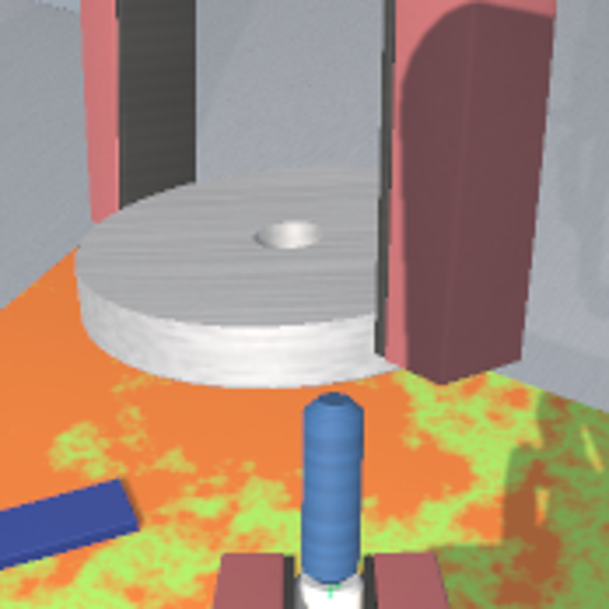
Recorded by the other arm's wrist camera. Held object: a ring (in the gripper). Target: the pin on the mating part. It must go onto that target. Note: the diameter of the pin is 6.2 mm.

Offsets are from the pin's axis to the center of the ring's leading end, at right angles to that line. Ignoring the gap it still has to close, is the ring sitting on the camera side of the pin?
Yes
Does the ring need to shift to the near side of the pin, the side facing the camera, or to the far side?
far
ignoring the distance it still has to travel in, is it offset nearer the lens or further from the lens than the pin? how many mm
nearer the lens, 2.2 mm
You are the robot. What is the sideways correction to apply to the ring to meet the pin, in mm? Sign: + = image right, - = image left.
+4.1 mm
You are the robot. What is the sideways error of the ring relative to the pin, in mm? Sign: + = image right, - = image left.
-4.1 mm
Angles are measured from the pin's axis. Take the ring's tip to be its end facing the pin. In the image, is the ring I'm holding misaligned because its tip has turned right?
Yes
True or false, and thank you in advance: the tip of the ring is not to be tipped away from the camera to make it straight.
True
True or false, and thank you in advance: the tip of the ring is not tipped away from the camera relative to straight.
False
